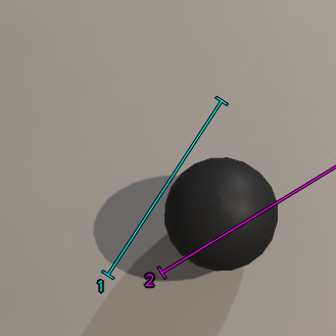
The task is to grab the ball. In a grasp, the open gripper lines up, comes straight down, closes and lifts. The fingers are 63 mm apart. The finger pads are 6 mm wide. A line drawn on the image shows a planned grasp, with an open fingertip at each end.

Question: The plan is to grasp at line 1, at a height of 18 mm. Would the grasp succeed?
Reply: No.
